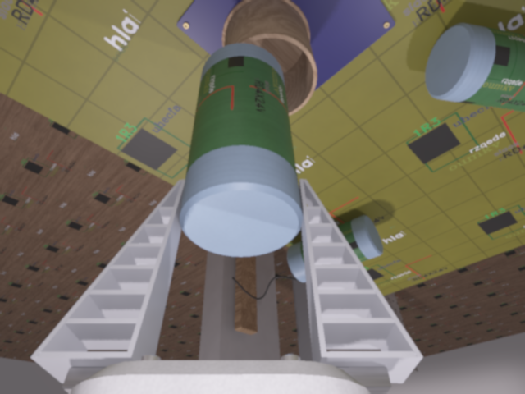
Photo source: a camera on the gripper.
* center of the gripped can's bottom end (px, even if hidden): (242, 81)
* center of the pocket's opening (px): (269, 81)
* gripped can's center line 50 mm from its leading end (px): (242, 132)
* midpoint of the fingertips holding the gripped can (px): (243, 186)
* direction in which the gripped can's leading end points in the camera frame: [-0.04, -0.76, 0.65]
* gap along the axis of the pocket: 1.5 mm
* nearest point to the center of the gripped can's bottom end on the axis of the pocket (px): (269, 83)
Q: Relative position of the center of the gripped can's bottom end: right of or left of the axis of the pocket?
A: left
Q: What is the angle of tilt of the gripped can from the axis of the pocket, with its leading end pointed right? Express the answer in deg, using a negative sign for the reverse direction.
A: 0.0
